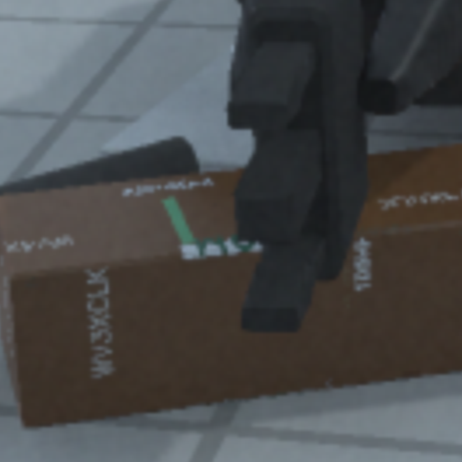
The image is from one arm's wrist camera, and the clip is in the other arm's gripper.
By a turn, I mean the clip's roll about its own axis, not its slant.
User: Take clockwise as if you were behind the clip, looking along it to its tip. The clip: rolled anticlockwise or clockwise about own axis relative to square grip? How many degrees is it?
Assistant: 2° clockwise
